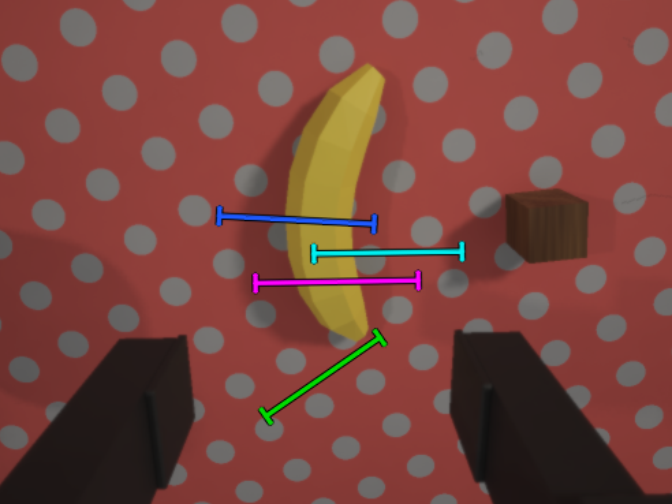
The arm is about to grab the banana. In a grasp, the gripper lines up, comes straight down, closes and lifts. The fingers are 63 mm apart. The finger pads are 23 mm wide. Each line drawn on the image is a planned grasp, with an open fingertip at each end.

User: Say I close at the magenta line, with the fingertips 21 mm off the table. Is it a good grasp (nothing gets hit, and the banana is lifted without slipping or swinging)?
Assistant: No.
